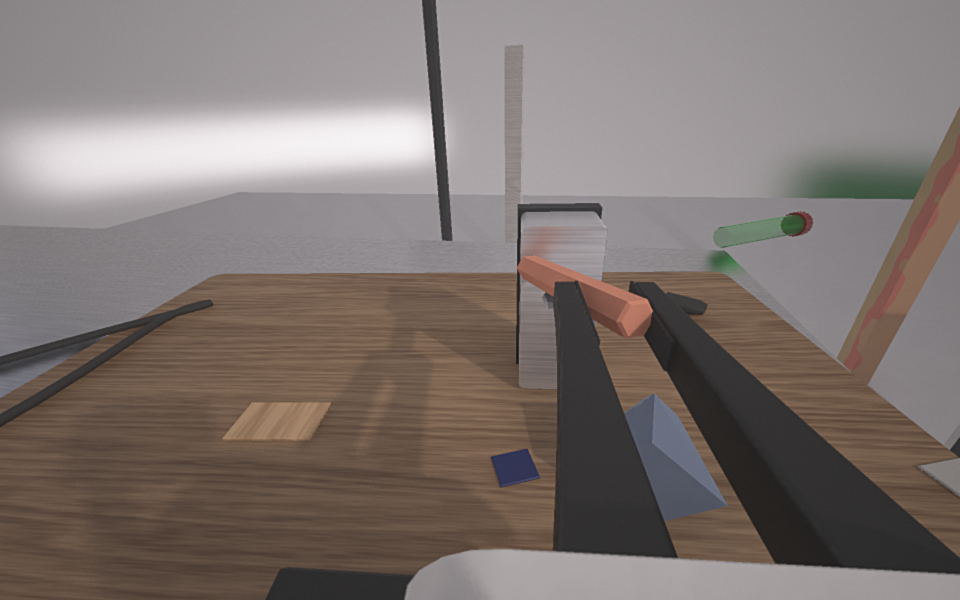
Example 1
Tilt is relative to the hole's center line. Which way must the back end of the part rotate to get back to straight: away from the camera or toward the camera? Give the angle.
Away from the camera, 8°
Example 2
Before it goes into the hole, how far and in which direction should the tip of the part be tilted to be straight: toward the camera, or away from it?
8° toward the camera
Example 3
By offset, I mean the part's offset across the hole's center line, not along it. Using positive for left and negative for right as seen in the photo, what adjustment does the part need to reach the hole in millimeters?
-12 mm
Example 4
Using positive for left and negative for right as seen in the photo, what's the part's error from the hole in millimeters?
+12 mm
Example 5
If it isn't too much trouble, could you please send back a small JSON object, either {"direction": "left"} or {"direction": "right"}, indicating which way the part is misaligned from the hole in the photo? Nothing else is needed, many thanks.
{"direction": "left"}
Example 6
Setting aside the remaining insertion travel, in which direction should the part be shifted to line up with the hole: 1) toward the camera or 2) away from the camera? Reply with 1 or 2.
2
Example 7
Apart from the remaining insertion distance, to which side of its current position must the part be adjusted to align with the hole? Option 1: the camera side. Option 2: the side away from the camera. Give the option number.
2
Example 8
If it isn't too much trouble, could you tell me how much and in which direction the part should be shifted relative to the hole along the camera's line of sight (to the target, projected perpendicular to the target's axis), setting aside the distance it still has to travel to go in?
20 mm away from the camera
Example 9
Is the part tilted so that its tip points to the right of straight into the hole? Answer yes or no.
no
